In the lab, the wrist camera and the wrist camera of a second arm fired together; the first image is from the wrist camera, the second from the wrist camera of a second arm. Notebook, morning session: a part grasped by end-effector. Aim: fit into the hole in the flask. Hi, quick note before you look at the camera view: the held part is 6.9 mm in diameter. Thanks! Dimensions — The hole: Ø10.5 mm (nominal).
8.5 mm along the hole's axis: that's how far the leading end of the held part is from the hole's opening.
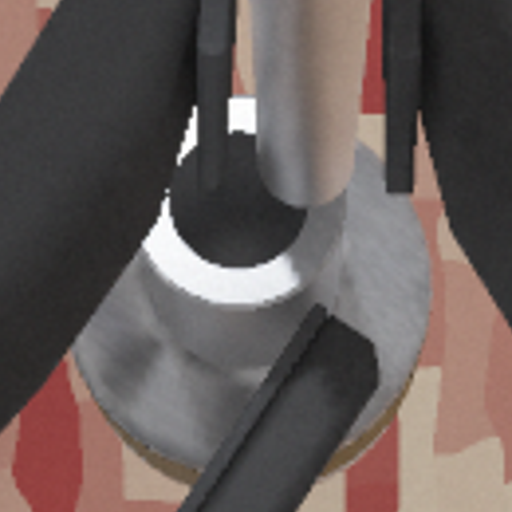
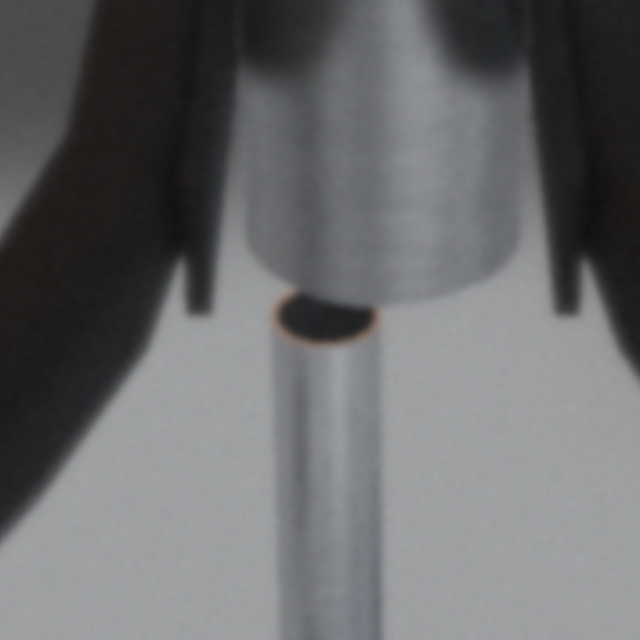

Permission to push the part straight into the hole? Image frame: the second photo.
No. Shift the part 3.4 mm right and 3.8 mm to the near side. Then guide it straight in.
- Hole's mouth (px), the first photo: (238,199)
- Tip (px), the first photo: (305,159)
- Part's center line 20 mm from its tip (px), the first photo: (307,92)
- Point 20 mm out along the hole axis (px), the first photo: (232,139)
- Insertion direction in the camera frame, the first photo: [0.02, 0.33, 0.95]
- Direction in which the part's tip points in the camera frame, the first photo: [0.02, 0.33, 0.95]
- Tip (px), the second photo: (326,314)
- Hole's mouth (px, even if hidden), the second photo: (383,230)
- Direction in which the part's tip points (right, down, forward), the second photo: [0.00, -0.87, -0.49]
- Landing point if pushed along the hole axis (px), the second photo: (324,196)
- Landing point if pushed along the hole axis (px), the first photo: (305,184)

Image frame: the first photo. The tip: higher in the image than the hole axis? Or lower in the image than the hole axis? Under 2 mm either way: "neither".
neither
